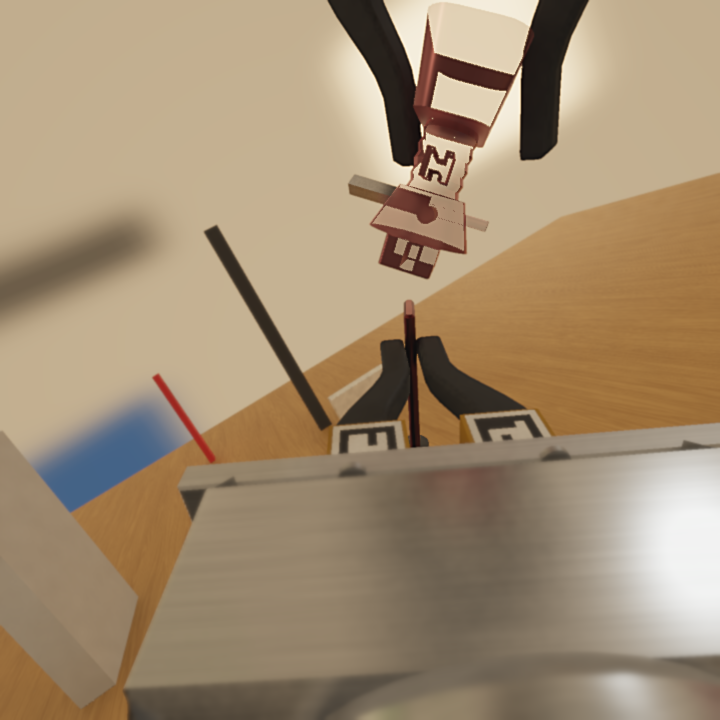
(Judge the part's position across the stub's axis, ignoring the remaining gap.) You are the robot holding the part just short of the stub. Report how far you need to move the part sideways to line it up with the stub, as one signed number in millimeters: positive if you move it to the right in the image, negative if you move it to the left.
-0.7 mm
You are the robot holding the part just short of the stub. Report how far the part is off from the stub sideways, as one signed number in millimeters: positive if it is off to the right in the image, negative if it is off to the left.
+0.7 mm
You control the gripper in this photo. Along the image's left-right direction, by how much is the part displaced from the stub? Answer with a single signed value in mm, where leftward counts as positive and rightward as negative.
-0.7 mm
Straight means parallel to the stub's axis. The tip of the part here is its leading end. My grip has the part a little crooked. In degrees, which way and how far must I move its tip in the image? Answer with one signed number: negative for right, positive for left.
-21°
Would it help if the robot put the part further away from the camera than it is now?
Yes
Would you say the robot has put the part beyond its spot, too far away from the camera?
No
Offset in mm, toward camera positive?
2.0 mm
